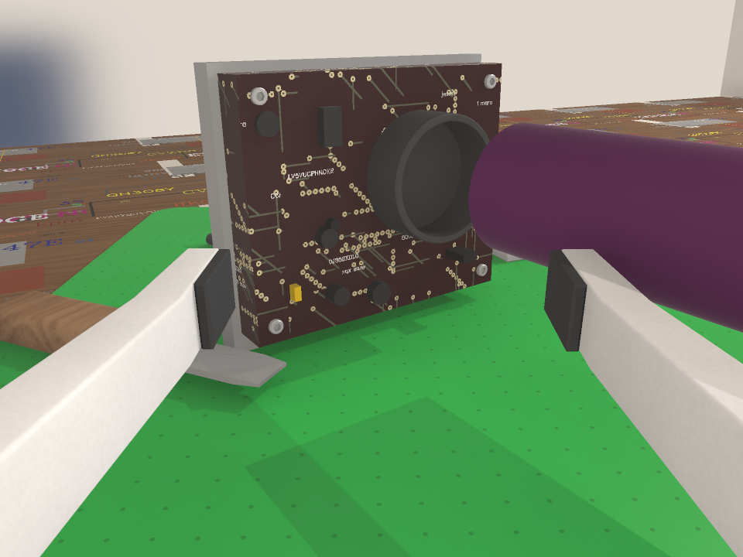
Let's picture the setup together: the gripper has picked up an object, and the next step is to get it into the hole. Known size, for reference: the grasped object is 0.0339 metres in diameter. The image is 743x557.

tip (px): [516, 188]
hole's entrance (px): [448, 180]
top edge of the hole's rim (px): [462, 122]
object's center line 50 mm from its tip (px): [699, 229]
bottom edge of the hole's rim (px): [434, 237]
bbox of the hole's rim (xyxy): [402, 120, 490, 237]
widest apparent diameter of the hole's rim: 118 px
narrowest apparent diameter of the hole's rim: 86 px
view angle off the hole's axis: 43°
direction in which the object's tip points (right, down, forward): [-0.57, -0.28, 0.78]
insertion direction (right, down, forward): [-0.57, -0.28, 0.78]
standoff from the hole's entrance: 27.0 mm
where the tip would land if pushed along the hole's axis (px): [448, 173]
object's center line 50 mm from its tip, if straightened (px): [699, 229]

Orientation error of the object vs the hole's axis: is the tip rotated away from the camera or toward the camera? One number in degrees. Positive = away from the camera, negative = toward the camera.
0

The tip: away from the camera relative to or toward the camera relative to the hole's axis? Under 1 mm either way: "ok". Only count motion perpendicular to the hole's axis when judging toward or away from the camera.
ok

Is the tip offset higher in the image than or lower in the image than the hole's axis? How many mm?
higher, 2.1 mm
